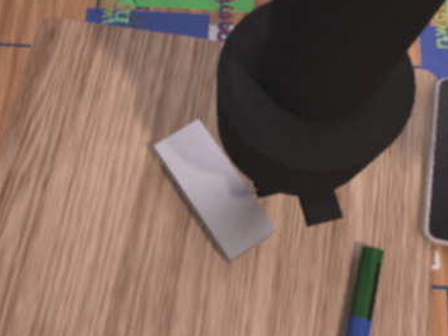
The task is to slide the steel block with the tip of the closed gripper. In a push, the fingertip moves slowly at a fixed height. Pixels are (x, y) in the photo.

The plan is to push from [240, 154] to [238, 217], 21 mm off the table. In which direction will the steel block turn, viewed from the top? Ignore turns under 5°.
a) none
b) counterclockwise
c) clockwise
c
